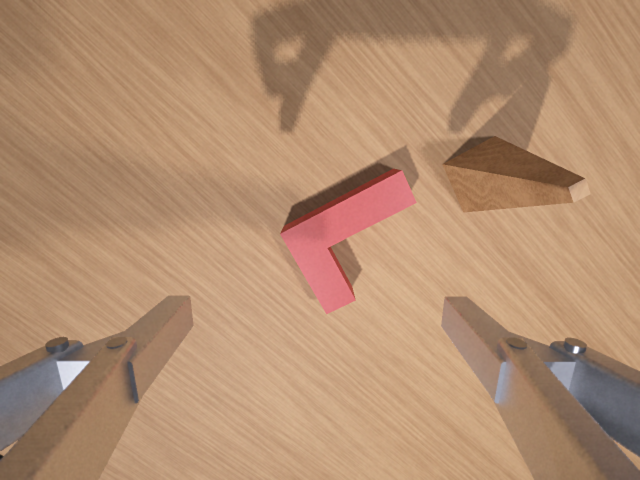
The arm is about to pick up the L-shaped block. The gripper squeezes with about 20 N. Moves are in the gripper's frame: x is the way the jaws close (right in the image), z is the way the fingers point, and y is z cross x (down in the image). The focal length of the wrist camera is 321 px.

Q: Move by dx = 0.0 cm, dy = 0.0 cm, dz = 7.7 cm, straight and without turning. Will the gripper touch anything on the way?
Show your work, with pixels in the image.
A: Path of the gripper's tip: (317, 311) to (317, 249)
Height above the table: 11.0 cm to 3.3 cm
Nothing is in the way.
Answer: No

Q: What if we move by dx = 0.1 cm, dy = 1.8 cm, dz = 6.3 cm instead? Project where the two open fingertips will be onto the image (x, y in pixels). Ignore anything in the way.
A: (238, 287) and (399, 287)

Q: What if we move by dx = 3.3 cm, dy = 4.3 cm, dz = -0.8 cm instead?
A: (284, 426) and (527, 426)

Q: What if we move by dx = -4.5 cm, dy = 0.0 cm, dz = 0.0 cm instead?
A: (67, 311) and (319, 311)

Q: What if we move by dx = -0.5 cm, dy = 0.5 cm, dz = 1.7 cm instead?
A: (196, 303) and (413, 303)

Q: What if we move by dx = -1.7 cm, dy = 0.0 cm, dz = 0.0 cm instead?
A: (144, 311) and (395, 311)

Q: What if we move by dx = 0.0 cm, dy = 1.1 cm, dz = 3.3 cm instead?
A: (220, 299) and (414, 299)

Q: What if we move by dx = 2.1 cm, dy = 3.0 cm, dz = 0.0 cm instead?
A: (254, 382) and (488, 382)

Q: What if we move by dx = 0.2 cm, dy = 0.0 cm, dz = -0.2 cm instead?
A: (195, 314) and (450, 314)
